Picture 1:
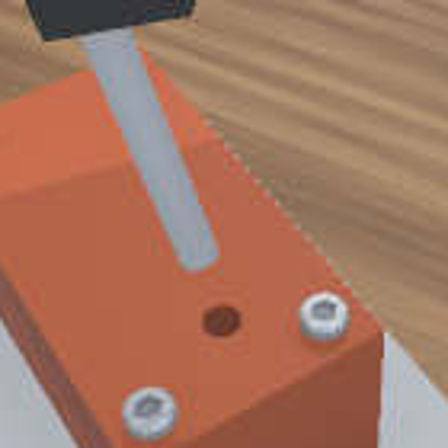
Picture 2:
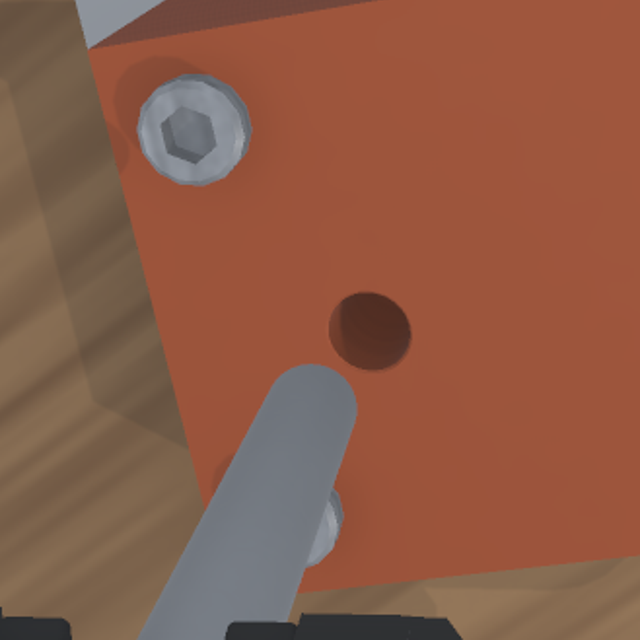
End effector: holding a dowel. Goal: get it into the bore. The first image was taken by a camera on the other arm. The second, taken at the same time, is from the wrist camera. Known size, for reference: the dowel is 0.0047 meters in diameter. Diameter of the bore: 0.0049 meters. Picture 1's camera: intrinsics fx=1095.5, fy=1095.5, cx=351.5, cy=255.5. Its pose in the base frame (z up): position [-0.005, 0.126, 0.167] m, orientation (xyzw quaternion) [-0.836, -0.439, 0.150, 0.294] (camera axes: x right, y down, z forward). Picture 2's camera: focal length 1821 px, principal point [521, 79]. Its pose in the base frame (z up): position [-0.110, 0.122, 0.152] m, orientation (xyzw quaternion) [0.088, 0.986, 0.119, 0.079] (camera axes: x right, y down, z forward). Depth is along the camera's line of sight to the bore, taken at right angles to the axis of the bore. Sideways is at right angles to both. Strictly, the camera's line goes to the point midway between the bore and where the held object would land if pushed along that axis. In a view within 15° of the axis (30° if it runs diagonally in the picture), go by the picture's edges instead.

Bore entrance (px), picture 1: [221, 320]
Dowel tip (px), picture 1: [199, 255]
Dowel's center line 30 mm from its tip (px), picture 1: [111, 49]
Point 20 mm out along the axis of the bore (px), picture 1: [206, 217]
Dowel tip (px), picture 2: [311, 408]
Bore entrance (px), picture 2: [368, 332]
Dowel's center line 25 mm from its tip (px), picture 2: [229, 597]
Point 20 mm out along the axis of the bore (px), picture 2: [279, 490]
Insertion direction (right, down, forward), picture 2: [0.13, -0.25, 0.96]
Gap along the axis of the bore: 13.9 mm
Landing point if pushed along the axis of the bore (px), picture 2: [369, 308]
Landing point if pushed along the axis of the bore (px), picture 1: [210, 323]
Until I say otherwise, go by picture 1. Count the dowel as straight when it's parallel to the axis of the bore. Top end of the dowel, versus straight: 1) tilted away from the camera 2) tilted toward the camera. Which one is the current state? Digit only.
1
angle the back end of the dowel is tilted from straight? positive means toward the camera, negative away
-5°
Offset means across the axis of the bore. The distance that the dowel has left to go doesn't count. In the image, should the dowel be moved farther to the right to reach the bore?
Yes
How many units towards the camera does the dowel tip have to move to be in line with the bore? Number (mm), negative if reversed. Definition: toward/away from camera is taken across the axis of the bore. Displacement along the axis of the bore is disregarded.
-0.2
